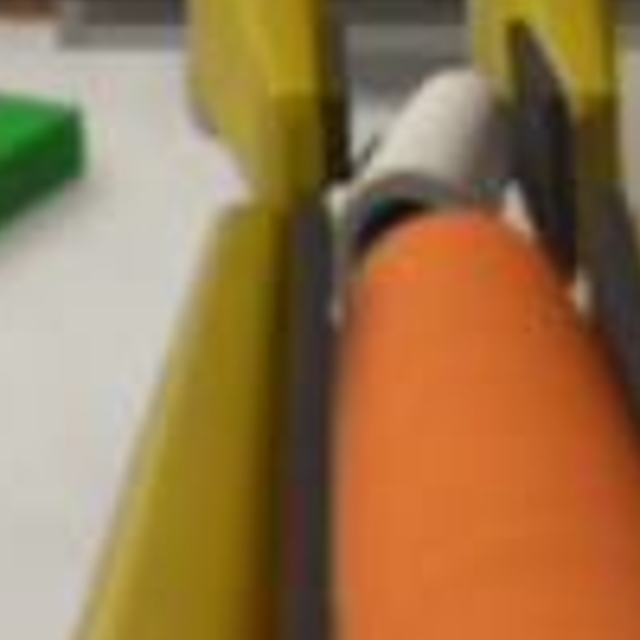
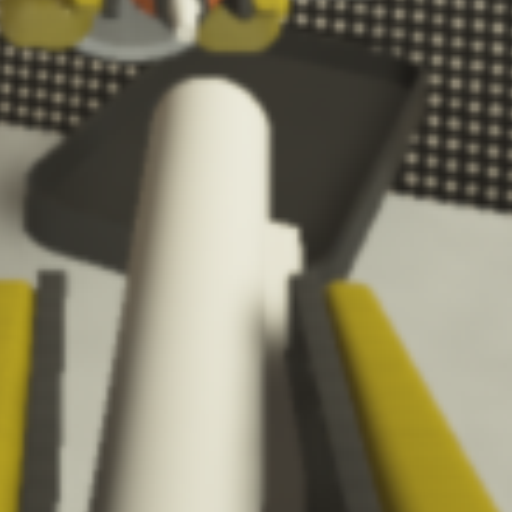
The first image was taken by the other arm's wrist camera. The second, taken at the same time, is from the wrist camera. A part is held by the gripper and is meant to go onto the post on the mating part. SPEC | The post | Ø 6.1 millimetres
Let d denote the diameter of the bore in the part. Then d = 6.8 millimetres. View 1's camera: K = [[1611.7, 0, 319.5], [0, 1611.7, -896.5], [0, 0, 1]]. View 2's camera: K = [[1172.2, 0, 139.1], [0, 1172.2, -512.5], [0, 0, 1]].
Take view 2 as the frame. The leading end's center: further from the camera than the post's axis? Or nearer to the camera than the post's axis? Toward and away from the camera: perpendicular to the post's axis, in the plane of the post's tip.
further
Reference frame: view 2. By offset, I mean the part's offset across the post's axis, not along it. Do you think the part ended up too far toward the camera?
No
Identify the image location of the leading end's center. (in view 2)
(209,130)
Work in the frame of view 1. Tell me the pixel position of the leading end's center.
(405,264)
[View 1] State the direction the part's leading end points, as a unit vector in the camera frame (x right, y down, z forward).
[-0.15, -0.42, -0.89]
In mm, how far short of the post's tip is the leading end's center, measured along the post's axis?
11.6 mm
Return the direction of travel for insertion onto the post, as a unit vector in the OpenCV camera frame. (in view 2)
[-0.03, -0.06, 1.00]
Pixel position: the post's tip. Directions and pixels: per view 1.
(440,275)
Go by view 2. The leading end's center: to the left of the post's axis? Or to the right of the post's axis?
right
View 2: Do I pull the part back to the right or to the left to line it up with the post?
left
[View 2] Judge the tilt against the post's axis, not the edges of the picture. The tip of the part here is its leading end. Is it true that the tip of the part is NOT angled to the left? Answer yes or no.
yes
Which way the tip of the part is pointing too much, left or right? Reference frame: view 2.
It points too much to the right.
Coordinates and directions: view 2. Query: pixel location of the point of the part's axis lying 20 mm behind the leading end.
(192,320)
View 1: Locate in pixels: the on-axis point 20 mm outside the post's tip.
(419,183)
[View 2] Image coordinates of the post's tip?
(185,32)
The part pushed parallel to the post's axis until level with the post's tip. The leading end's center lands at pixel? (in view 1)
(416,328)
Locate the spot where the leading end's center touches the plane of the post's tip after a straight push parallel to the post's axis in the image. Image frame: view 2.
(199,57)
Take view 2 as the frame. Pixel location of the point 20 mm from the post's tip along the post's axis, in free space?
(202,165)
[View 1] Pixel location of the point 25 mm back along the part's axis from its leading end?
(438,190)
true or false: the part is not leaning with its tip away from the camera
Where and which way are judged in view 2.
true
